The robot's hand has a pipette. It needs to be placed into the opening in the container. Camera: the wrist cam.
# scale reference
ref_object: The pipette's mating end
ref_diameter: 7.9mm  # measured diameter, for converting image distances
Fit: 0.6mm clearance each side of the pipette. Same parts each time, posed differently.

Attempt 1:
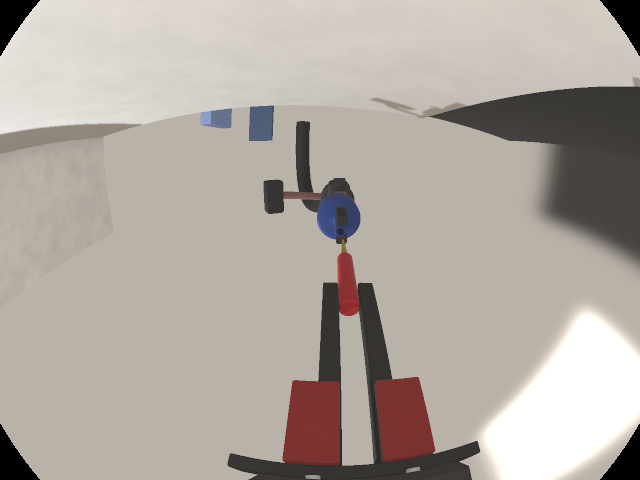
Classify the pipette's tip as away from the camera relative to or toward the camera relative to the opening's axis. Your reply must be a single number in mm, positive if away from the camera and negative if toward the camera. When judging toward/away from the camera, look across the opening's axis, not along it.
8.2

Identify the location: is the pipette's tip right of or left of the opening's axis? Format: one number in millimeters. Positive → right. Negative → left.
1.5

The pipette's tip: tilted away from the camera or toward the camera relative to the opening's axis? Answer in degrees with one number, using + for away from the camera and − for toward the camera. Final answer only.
-2
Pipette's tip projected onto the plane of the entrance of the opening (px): [342, 238]
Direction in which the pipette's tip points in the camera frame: [0.06, -0.37, 0.93]

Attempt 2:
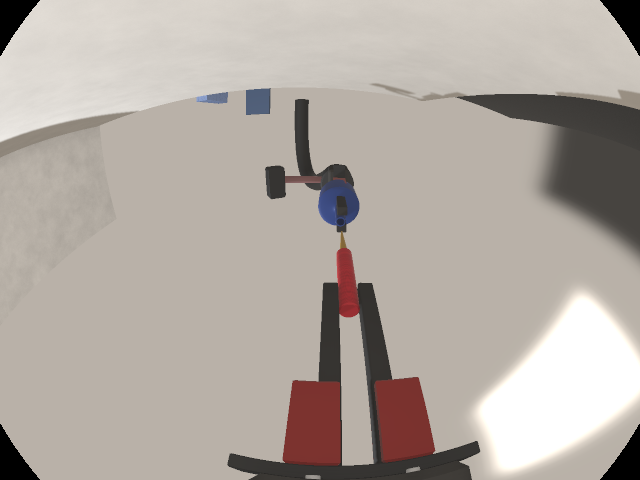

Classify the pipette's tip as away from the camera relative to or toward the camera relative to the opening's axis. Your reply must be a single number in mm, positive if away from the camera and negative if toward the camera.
0.0

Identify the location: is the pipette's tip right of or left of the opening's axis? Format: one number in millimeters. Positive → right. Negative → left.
0.0

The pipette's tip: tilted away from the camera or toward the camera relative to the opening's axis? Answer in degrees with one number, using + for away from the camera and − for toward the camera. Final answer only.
0
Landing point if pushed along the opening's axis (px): [340, 221]
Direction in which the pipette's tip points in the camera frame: [0.04, -0.46, 0.89]

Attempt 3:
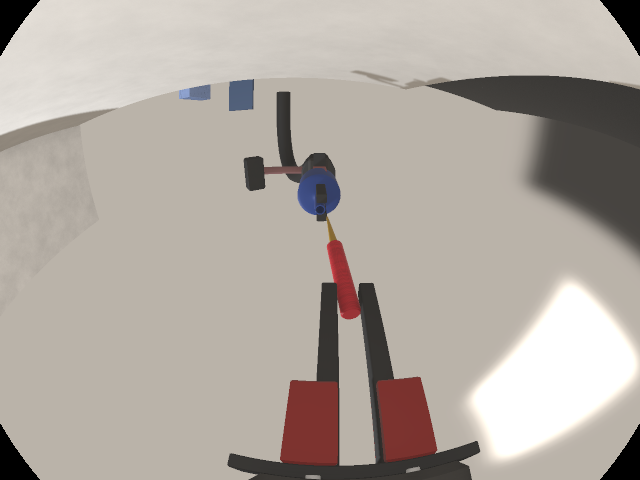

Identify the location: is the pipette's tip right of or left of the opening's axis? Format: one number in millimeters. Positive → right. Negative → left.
6.6

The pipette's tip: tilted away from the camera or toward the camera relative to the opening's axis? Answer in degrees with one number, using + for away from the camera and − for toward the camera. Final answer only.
-10
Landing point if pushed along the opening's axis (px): [326, 209]
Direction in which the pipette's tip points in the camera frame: [-0.11, -0.61, 0.78]

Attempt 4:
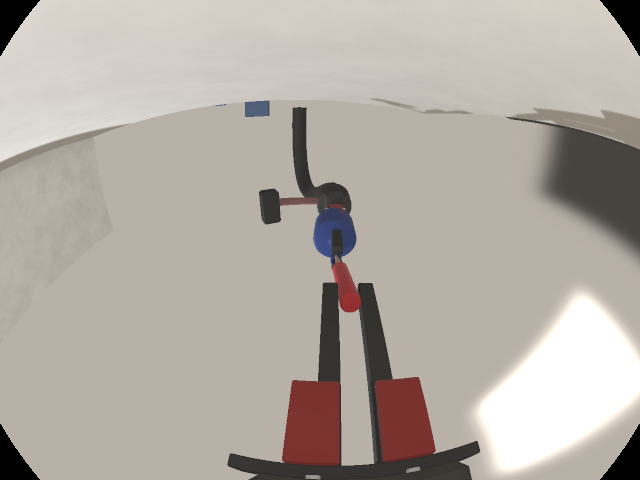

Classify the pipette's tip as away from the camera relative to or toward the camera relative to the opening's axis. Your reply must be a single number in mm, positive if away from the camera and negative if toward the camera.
-7.9

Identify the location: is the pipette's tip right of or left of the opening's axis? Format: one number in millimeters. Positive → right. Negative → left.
0.4

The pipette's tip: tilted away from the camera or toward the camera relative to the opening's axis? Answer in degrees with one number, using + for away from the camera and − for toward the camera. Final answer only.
16
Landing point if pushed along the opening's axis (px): [335, 255]
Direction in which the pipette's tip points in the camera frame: [-0.01, -0.19, 0.98]

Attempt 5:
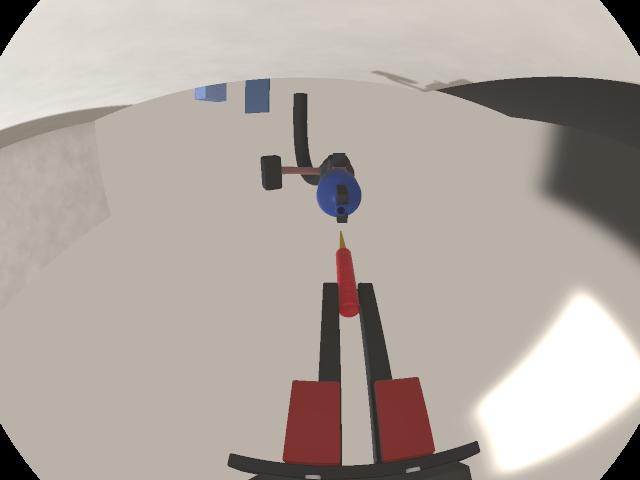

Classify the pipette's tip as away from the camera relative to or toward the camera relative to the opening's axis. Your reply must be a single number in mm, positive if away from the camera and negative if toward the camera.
21.1

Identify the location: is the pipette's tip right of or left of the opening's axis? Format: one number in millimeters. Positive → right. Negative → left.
-3.1

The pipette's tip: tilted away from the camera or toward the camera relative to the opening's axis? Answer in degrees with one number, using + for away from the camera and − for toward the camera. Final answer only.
0
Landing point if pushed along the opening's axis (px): [340, 229]
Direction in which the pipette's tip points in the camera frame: [0.03, -0.46, 0.89]

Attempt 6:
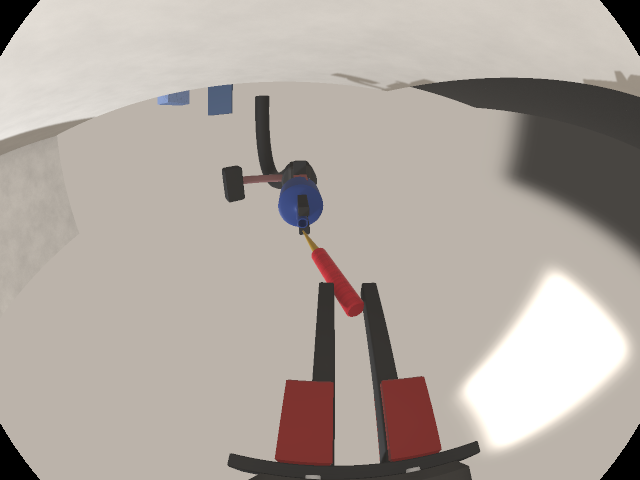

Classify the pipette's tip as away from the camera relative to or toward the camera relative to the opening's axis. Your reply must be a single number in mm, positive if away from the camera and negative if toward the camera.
4.7

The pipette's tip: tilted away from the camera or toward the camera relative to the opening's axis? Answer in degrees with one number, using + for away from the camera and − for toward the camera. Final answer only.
-2
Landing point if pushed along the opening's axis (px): [302, 227]
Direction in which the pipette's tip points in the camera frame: [-0.35, -0.46, 0.81]

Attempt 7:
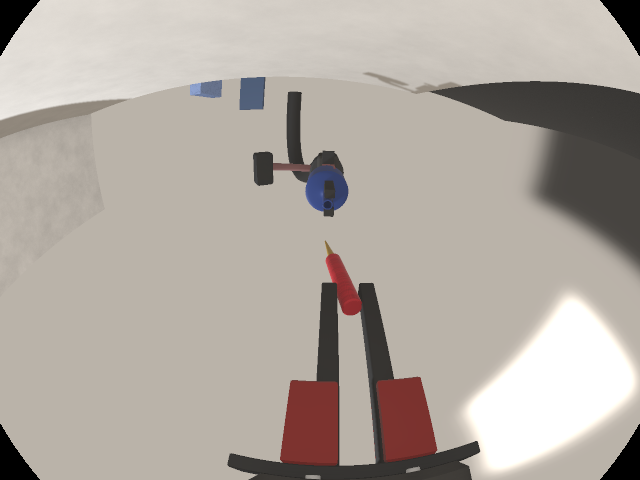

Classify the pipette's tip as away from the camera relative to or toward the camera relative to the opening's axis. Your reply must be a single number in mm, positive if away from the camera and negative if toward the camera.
32.8

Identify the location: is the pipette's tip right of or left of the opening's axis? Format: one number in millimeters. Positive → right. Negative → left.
-4.0

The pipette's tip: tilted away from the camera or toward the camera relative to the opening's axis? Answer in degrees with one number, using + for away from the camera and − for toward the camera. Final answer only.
7
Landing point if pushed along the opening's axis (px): [325, 231]
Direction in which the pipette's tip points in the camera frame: [-0.13, -0.35, 0.93]

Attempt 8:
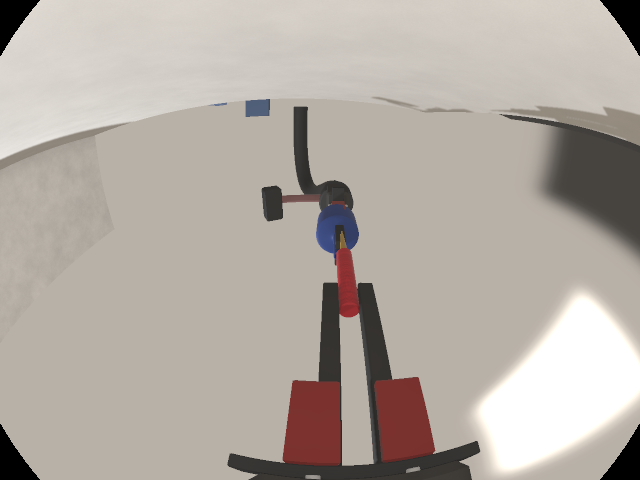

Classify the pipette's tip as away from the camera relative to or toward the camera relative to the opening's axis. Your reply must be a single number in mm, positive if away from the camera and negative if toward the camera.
-31.1

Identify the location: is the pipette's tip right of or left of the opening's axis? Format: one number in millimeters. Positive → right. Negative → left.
5.3

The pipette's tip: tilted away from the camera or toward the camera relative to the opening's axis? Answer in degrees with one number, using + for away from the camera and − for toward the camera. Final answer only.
0
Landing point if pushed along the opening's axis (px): [341, 231]
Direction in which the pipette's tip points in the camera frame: [0.04, -0.46, 0.89]
